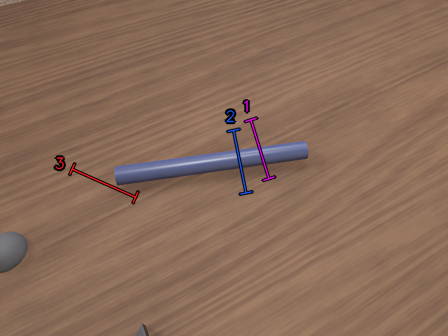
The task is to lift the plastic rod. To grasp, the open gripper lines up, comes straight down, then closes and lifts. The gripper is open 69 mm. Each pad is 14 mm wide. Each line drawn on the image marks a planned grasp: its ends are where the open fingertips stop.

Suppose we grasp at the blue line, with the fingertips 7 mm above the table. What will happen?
It's held firmly, and lifts cleanly.
